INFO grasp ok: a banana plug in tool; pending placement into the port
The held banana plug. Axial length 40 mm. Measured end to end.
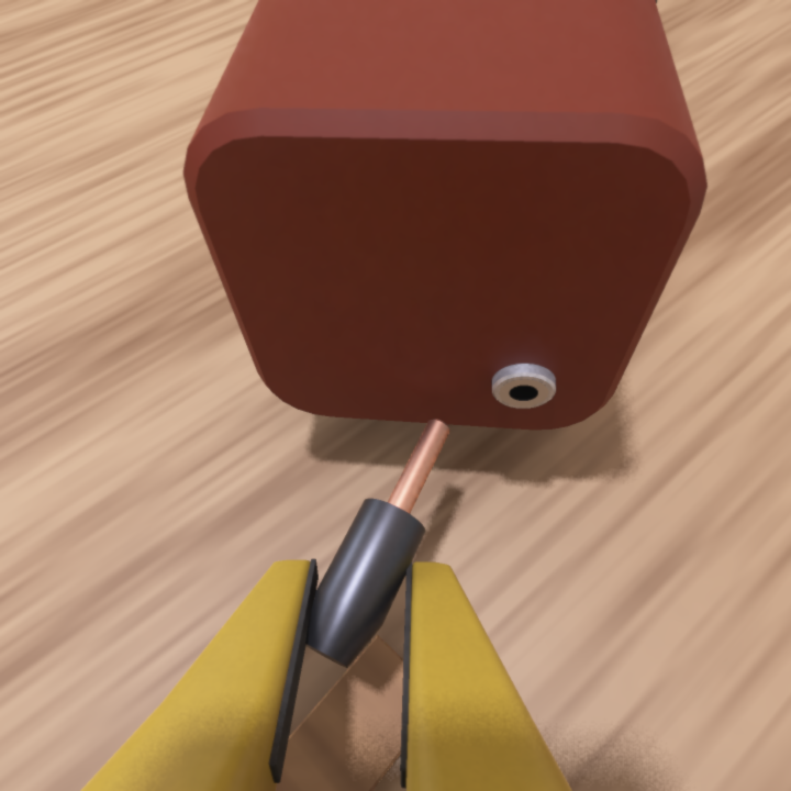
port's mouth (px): (523,392)
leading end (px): (440,423)
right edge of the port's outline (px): (538,393)
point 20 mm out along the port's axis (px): (526,512)
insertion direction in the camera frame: [0.10, -0.83, 0.55]
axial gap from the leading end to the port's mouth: 1.7 mm
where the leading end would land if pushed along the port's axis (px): (440,415)

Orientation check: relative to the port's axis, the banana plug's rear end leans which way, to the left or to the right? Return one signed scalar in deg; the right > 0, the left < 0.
-20

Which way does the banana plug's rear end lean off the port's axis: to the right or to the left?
left

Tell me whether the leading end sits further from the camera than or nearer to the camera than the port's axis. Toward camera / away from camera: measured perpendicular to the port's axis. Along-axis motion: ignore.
further

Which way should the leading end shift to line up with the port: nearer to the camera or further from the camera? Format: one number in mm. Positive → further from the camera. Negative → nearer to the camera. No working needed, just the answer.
-7.5

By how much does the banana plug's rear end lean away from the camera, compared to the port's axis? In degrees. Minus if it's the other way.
1
